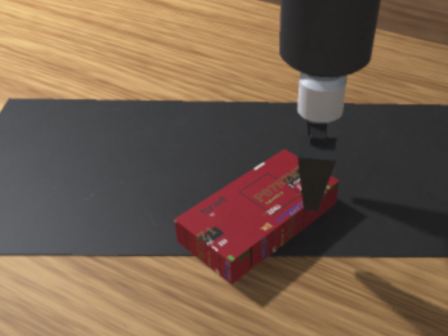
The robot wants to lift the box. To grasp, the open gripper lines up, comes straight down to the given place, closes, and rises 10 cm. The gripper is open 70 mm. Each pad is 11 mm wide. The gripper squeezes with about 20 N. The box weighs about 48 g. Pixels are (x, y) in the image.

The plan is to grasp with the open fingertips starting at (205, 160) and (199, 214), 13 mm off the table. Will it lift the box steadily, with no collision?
No
